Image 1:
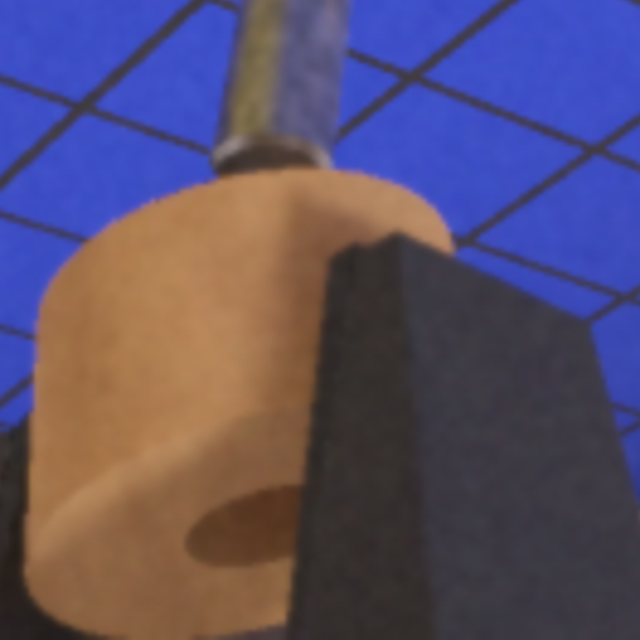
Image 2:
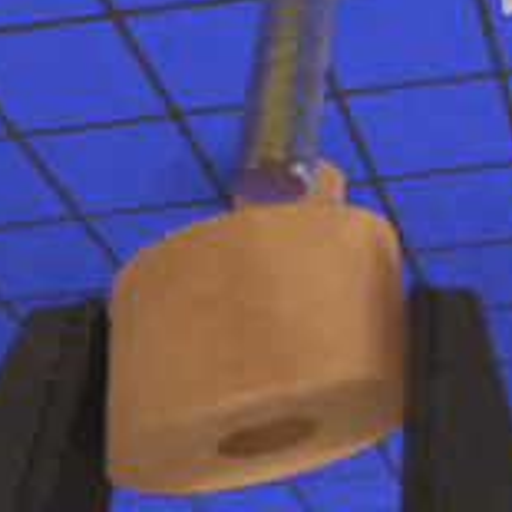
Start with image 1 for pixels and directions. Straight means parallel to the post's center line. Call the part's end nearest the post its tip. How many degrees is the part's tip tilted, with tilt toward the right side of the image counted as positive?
-11.4°

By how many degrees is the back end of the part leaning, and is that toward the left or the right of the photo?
11.4°, toward the right.

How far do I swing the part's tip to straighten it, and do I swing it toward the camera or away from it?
5.3°, toward the camera
